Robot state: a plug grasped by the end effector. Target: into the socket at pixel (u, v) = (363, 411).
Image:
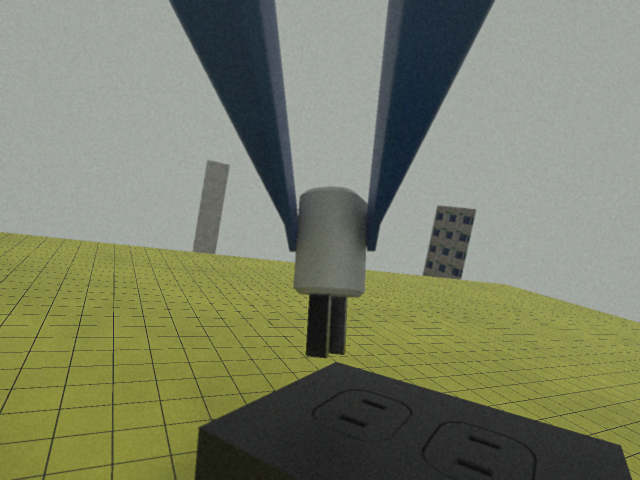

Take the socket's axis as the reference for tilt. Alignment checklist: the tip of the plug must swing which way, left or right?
left
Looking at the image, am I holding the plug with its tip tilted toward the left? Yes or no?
No
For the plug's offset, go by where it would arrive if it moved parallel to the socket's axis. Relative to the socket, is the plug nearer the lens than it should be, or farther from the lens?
Farther
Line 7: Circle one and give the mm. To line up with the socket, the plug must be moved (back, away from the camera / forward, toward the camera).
Forward, toward the camera, 6.5 mm
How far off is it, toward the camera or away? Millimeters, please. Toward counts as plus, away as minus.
-6.5 mm
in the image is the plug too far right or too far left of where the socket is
too far left
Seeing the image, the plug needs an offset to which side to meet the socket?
The right
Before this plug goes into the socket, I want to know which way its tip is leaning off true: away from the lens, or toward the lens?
Toward the lens
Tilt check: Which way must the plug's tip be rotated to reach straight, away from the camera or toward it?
The tip must be rotated 12° away from the camera.
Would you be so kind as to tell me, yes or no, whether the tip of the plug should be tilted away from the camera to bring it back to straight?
Yes
